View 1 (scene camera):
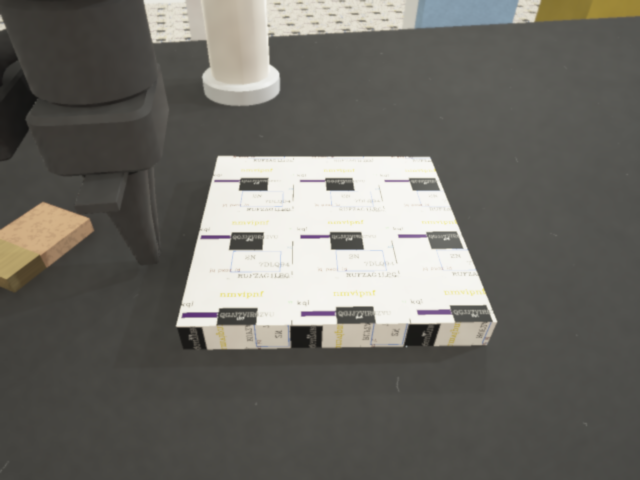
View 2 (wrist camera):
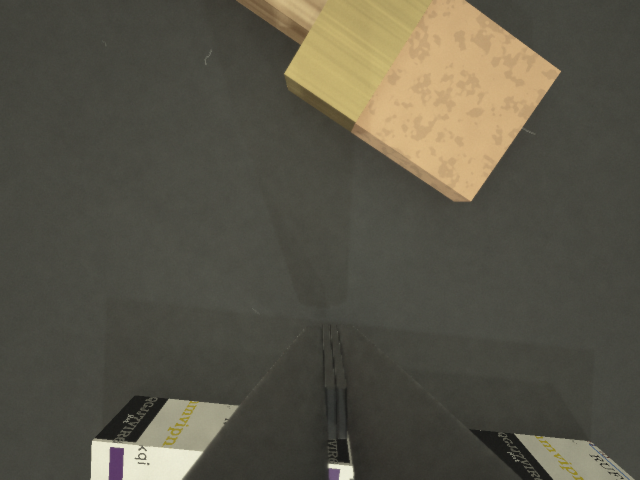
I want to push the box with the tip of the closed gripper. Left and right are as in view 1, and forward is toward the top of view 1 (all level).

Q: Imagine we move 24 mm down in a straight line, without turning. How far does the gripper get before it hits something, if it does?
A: About 9 mm
